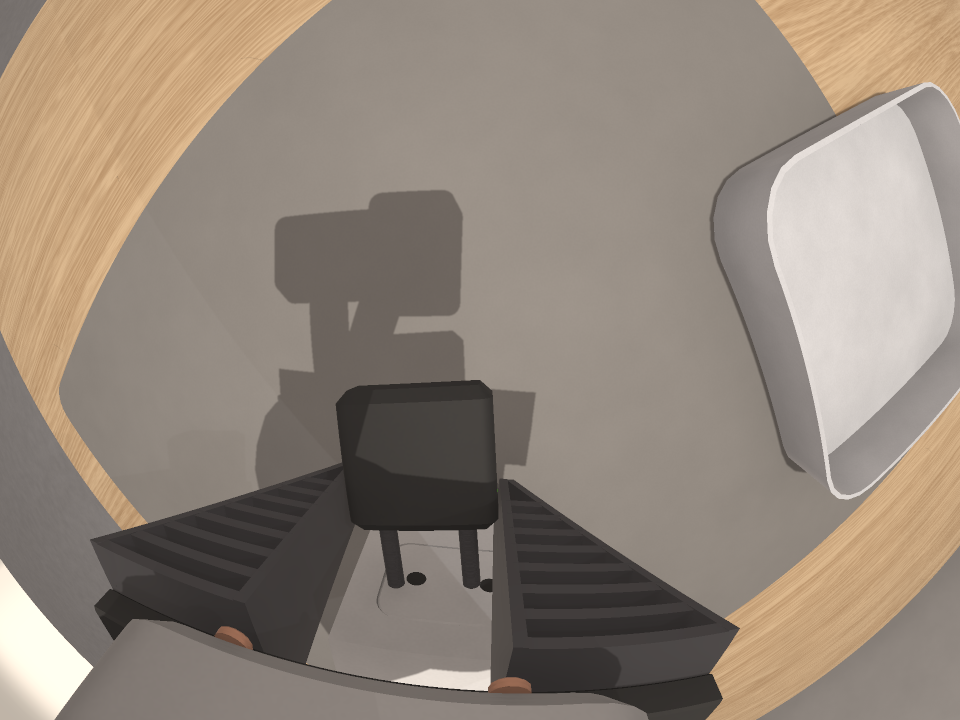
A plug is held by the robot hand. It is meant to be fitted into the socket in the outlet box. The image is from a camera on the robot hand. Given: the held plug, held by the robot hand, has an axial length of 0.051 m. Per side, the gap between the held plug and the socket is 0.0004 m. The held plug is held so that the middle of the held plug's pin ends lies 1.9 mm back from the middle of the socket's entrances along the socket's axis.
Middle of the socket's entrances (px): (452, 582)
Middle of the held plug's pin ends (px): (433, 585)
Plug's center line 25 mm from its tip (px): (423, 496)
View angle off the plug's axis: 56.1°
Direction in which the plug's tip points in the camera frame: [0.06, 1.00, 0.07]
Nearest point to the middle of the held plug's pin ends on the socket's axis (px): (453, 577)
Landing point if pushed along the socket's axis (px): (433, 590)
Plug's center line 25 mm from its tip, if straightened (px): (436, 507)

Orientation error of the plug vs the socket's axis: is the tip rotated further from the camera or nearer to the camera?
Nearer

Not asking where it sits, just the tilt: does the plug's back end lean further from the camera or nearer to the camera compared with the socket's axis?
Further

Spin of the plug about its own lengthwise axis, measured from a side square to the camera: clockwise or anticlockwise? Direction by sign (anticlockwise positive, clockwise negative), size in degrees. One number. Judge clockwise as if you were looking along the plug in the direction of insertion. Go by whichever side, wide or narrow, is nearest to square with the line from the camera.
-10.6

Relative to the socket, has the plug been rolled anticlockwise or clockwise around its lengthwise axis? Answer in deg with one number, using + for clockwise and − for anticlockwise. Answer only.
0.0

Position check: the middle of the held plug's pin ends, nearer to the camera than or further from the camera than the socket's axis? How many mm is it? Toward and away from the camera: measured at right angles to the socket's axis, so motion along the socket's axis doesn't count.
3 mm nearer

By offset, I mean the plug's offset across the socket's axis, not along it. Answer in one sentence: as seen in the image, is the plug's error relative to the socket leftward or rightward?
Its error is leftward.

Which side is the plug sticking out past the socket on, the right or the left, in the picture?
left
